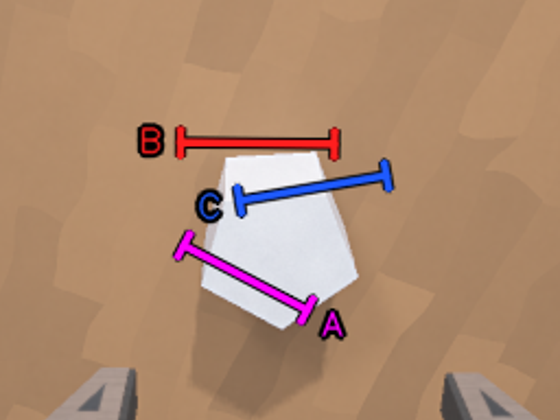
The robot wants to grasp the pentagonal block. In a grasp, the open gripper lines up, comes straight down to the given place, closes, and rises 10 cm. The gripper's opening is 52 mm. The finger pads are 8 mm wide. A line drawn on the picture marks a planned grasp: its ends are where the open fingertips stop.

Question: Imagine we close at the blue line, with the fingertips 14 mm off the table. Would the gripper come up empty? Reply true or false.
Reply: true
